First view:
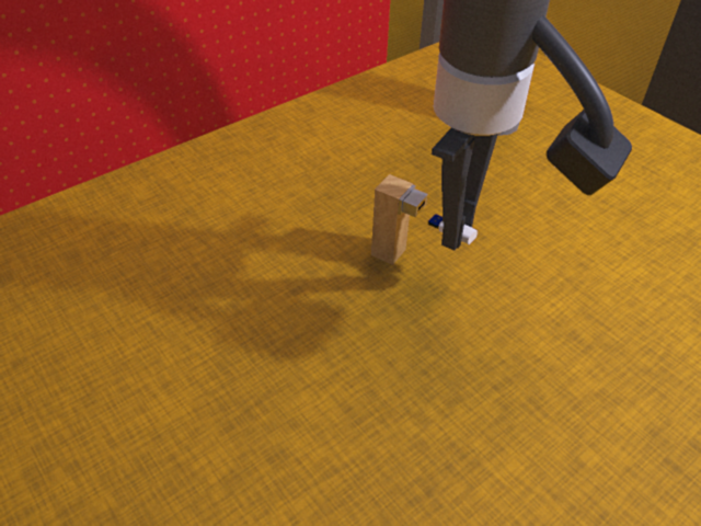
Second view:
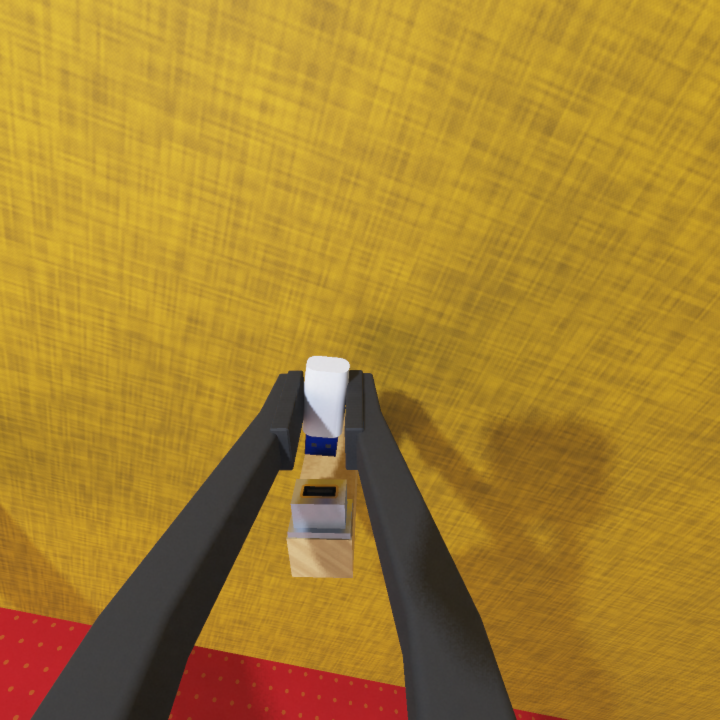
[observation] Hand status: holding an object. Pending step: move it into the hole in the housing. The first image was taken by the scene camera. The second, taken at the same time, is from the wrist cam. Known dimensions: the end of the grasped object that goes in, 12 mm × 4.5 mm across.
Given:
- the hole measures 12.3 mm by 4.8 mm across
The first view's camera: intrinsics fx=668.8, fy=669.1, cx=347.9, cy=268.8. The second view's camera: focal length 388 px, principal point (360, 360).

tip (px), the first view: (431, 219)
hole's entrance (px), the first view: (421, 205)
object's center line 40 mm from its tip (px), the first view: (471, 236)
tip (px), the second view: (320, 451)
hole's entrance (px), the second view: (319, 491)
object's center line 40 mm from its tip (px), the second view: (328, 366)
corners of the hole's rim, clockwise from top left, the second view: (304, 486), (336, 486), (335, 496), (302, 495)
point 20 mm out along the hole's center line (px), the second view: (316, 450)
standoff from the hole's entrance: 10.7 mm
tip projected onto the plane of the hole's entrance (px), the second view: (322, 472)
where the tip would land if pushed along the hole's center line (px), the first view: (420, 214)
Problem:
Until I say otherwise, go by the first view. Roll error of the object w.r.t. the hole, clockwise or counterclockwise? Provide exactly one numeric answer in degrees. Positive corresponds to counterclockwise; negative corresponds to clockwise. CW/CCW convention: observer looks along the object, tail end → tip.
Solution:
2
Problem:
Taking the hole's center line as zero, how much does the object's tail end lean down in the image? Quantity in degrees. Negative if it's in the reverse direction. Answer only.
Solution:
1
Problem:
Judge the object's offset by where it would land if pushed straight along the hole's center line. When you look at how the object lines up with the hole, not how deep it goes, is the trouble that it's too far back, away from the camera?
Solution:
Yes
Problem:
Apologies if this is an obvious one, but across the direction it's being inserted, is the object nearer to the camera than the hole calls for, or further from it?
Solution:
further
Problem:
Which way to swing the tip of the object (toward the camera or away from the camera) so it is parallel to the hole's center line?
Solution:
toward
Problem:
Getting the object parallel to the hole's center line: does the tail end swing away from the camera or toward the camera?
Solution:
away
